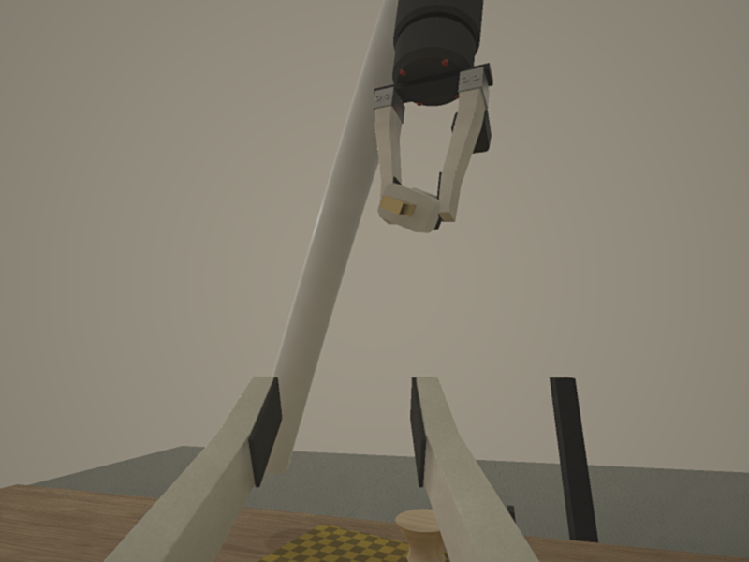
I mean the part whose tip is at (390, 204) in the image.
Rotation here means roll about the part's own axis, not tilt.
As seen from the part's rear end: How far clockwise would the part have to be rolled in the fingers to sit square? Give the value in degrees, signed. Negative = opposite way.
23

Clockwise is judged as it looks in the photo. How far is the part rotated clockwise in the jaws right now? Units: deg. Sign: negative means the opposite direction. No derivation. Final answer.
23

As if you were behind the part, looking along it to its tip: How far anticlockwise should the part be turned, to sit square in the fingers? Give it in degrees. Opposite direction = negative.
-23

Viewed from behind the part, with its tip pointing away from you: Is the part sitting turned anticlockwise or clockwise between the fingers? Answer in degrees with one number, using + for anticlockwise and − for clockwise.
23
